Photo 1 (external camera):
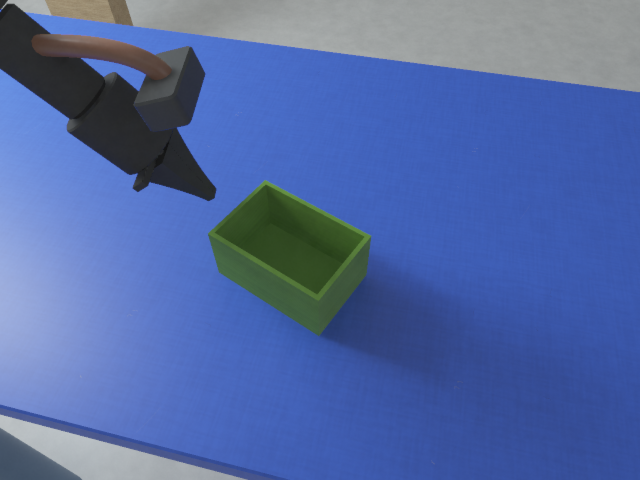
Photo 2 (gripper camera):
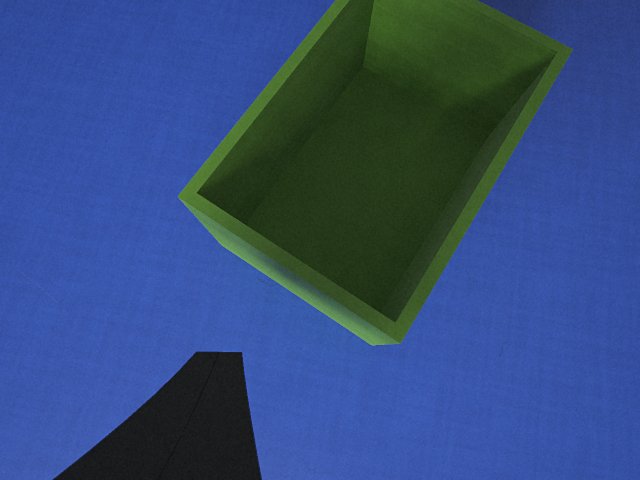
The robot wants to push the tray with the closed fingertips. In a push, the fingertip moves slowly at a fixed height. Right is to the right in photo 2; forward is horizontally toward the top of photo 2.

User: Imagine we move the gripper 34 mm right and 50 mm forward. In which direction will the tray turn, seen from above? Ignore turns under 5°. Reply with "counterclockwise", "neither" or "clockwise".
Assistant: neither

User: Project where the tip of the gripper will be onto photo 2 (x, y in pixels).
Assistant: (341, 194)

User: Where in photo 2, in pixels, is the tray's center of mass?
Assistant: (372, 166)

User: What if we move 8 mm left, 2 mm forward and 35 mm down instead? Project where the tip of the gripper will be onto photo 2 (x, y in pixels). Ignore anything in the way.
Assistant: (220, 351)

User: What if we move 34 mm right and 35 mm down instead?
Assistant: (335, 357)
